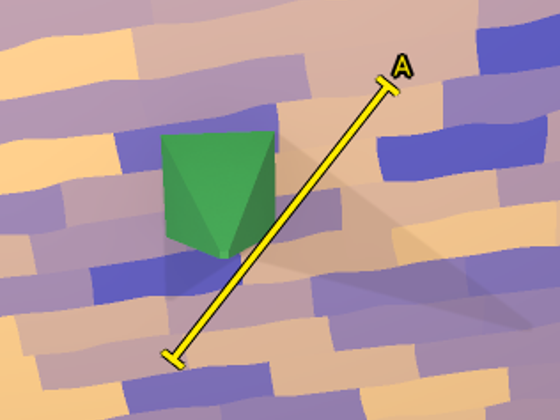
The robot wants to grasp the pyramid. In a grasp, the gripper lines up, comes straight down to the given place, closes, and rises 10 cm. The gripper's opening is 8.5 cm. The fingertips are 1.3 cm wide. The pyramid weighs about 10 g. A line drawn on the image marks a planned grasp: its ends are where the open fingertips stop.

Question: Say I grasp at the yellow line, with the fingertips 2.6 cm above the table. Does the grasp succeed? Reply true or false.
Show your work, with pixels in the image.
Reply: Open fingertips: [172, 359] and [387, 85]
Way in: clear.
The fingers overlap it by 0.7 cm from their tips.
They meet a corner or a slope.
That's too steep for friction to hold.
Answer: false
